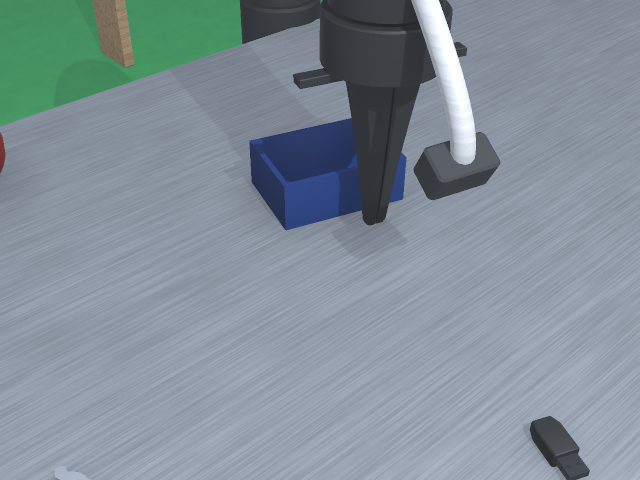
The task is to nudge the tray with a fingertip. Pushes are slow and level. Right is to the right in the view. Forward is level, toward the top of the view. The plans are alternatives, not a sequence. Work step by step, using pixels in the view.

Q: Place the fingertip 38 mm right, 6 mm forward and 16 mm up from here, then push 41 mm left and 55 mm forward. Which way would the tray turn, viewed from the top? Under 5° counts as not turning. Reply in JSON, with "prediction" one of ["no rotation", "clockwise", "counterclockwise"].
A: Center of mass: (326, 175)
Path: (428, 198) to (366, 157)
Looking along the push, its line passes 30 mm right of the center of mass.
Pushing on the right turns it counterclockwise.
Answer: {"prediction": "counterclockwise"}

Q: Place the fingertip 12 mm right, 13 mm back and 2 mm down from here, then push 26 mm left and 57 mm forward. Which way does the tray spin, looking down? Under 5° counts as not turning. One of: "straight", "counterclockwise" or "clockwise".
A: Center of mass: (326, 175)
Path: (391, 235) to (352, 190)
Looking along the push, its line passes 15 mm right of the center of mass.
Pushing on the right turns it counterclockwise.
Answer: counterclockwise

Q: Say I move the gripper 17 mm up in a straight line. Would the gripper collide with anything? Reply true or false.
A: Path of the gripper's tip: (373, 221) to (375, 202)
Height above the table: 8 mm to 25 mm
Nothing is in the way.
Answer: false
